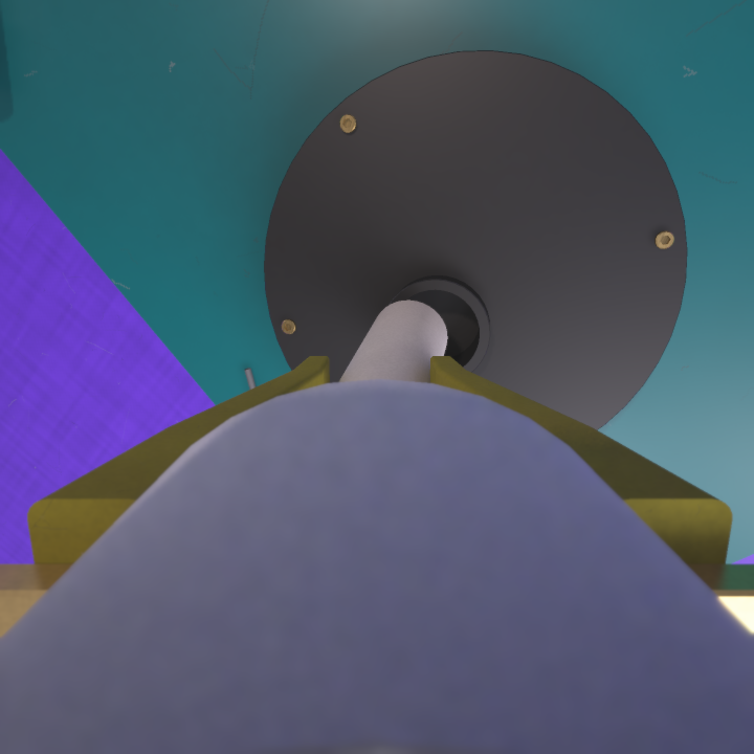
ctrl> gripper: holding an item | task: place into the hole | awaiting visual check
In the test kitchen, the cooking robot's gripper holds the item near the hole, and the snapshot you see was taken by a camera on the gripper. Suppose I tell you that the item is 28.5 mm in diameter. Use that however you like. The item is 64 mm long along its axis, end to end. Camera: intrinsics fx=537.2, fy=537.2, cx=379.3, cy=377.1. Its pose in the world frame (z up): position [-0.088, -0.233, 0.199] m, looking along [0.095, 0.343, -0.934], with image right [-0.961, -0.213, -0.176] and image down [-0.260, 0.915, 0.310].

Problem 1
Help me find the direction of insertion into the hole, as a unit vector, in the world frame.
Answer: [0.00, 0.00, -1.00]

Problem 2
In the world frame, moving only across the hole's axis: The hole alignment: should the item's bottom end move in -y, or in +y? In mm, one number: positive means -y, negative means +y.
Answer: 2

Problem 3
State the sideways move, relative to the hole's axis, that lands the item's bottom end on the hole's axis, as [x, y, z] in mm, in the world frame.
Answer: [-8.8, -1.7, 0.0]

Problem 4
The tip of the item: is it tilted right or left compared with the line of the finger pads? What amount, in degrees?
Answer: 13° right

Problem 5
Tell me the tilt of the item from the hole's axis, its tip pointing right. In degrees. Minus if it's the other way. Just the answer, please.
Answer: 3

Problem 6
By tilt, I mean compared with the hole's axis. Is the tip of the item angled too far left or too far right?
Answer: Too far right

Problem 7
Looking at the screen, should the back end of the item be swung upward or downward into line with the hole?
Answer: upward

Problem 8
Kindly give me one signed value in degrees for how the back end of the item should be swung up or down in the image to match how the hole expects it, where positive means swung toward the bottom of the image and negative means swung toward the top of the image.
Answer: -10°

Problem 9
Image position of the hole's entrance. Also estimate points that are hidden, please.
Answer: (434, 334)

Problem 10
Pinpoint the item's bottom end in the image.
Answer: (409, 335)

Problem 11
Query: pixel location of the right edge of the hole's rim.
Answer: (479, 336)

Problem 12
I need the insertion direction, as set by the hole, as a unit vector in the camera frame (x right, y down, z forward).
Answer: [0.18, -0.31, 0.93]

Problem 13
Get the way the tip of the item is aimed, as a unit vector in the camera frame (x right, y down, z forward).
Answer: [0.22, -0.47, 0.85]

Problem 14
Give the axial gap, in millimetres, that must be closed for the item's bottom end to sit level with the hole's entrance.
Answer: Hard to tell when looking along the axis: roughly 0 to 22 mm. A look from the side would settle it.

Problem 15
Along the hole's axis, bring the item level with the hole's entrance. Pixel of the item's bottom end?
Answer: (411, 332)

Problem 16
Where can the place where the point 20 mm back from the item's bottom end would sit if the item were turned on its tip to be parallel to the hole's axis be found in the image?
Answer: (402, 349)
